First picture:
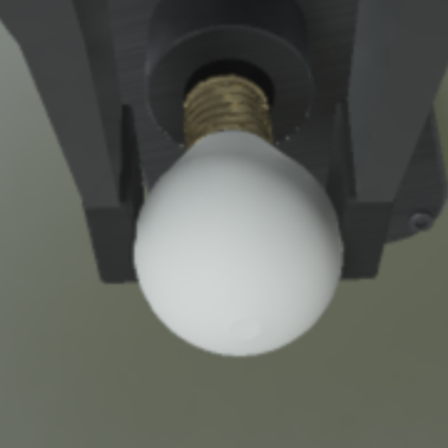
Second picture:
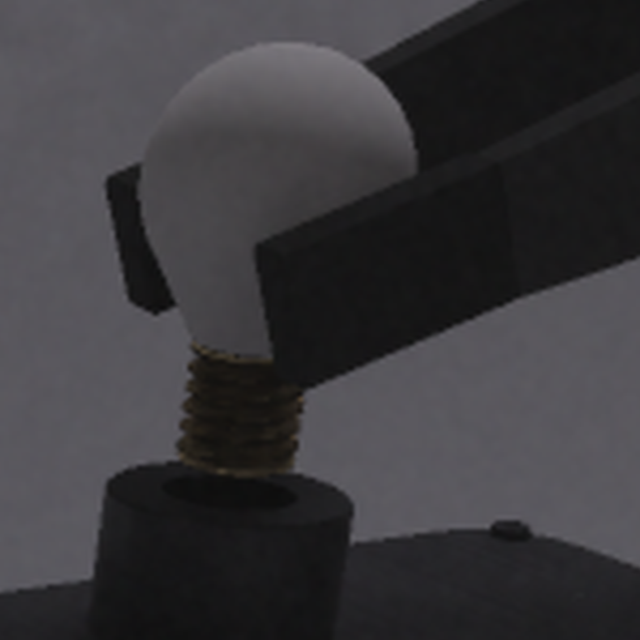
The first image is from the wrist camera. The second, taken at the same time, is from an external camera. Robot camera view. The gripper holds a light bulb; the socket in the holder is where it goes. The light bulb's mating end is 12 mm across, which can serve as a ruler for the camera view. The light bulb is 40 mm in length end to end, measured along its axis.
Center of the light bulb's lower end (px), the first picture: (225,106)
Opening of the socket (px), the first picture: (229,95)
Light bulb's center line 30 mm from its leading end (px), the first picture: (239,265)
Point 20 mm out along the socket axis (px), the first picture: (233,191)
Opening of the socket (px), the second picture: (229,492)
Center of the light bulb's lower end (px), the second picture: (235,460)
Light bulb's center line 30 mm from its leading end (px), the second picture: (281,152)
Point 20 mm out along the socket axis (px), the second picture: (260,288)
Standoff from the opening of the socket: 3.0 mm
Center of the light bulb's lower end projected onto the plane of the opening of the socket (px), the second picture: (230,490)
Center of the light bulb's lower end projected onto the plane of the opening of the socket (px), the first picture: (225,93)
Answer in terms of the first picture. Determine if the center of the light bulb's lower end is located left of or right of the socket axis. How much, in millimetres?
Left, 0.6 mm
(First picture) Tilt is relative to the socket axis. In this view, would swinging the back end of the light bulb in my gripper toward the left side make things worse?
No
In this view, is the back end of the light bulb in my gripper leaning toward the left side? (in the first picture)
No
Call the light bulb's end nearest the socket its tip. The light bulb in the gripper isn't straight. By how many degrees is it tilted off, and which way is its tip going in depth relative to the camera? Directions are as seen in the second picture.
2.2°, tip away from the camera
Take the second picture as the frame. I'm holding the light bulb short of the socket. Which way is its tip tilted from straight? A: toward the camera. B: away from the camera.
B
